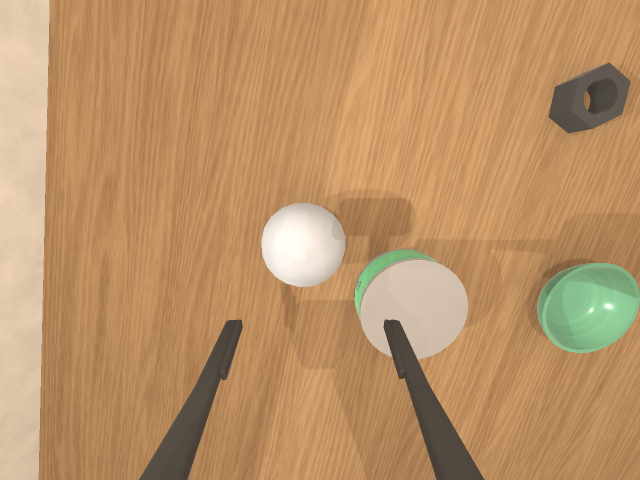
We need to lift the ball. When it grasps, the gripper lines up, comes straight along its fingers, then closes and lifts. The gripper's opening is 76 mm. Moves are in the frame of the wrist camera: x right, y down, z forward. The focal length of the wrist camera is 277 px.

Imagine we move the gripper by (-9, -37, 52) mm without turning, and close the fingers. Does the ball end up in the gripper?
Yes.

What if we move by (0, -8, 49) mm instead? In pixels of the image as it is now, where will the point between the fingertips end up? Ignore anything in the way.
(315, 290)

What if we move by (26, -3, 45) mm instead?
(351, 298)

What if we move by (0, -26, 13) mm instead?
(313, 272)

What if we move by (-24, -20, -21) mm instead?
(260, 293)
